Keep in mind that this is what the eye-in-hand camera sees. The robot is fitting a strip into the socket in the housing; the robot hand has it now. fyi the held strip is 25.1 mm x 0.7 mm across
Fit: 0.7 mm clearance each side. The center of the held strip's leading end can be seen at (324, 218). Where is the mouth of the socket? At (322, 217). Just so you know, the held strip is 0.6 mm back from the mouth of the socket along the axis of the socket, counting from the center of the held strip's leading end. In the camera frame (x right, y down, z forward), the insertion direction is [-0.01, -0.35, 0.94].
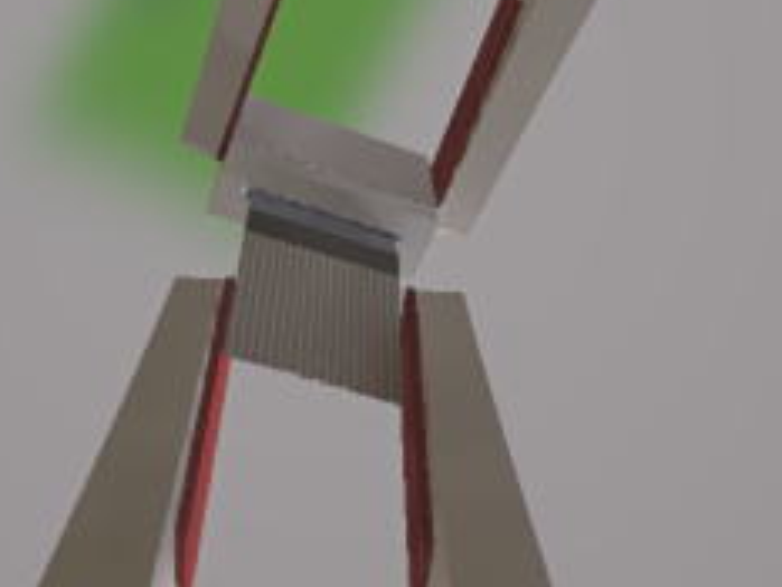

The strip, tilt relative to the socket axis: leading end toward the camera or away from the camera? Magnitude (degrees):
toward, 6.7°
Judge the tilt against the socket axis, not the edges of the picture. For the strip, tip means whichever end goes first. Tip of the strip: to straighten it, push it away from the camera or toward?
Away
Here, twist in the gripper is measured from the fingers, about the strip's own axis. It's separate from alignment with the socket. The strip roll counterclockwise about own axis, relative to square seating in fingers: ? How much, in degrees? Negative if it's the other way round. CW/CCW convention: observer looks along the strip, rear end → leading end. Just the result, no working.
-16.9
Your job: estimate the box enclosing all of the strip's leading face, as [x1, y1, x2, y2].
[252, 194, 395, 242]
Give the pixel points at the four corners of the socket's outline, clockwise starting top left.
(247, 186), (400, 237), (396, 247), (243, 196)
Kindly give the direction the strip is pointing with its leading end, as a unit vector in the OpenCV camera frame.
[0.00, -0.46, 0.89]
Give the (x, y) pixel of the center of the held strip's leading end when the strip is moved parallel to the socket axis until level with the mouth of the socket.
(324, 217)
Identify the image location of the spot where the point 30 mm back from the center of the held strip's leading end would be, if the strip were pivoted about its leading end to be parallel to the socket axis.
(318, 321)
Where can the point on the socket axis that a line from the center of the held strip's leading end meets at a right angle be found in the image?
(322, 218)
